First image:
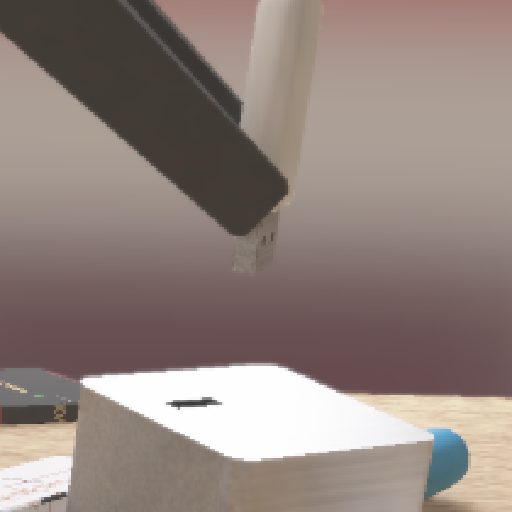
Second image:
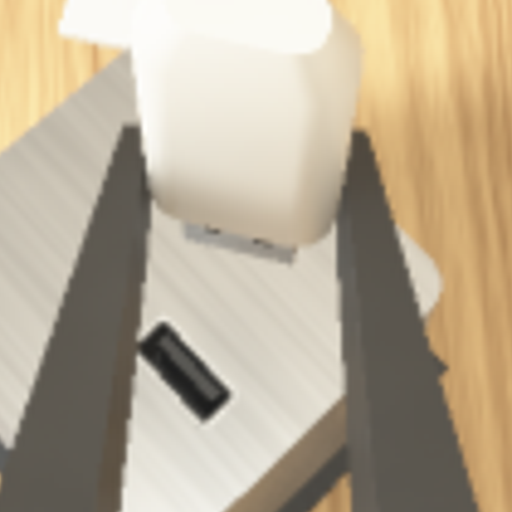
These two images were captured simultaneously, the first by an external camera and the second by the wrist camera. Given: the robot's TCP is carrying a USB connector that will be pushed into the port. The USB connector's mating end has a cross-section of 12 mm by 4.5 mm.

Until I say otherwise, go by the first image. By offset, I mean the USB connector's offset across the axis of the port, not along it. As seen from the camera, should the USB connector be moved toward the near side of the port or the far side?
far
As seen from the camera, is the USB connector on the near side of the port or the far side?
near
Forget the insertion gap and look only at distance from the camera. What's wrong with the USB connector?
Too close to the camera.
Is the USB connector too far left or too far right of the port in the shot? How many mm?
Right, 7 mm
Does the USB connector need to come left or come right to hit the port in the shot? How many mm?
Left, 7 mm
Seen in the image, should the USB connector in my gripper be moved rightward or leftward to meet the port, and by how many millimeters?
Leftward, 7 mm
